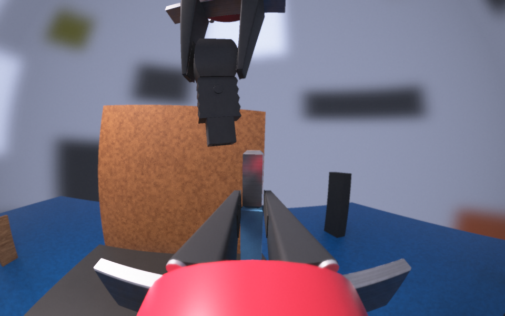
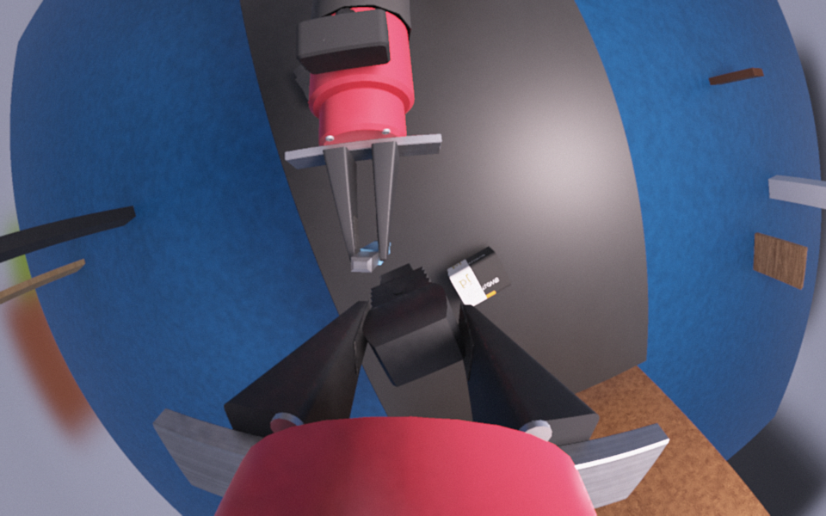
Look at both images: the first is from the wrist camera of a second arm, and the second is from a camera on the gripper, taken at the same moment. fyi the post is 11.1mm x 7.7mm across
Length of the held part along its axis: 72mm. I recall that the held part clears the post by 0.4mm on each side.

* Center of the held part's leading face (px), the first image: [221, 144]
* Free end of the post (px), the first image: [253, 150]
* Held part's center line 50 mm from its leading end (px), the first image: [215, 71]
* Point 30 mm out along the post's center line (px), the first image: [254, 97]
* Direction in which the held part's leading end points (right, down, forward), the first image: [0.11, 0.99, -0.01]
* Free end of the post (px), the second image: [360, 265]
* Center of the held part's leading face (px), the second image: [399, 280]
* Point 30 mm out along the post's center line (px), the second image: [347, 275]
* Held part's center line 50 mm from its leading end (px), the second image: [411, 322]
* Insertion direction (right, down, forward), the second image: [0.01, -0.13, 0.99]
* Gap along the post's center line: 0.0027 m
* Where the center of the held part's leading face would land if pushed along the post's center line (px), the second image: [399, 279]
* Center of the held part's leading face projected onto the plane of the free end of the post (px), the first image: [221, 148]
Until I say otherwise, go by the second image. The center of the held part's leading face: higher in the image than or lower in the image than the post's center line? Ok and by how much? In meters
Lower, 0.0074 m
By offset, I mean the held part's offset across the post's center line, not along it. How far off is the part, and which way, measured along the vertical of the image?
7.4 mm toward the bottom
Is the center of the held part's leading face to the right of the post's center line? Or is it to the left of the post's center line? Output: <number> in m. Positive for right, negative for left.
+0.0205
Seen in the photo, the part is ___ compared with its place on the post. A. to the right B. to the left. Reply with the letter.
A
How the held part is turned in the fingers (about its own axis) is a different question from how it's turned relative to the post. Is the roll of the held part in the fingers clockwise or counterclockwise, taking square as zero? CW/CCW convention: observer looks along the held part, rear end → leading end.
Counterclockwise
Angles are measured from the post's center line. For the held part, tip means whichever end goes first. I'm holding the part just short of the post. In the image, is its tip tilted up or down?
Up
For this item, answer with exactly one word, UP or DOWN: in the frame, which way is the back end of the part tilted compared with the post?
DOWN
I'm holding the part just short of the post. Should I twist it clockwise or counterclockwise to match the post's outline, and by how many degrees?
Clockwise, 24.2 degrees.
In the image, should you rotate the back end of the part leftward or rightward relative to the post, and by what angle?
Leftward, 7.9°
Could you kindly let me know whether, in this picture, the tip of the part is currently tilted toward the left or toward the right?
The tip is tilted toward the left.
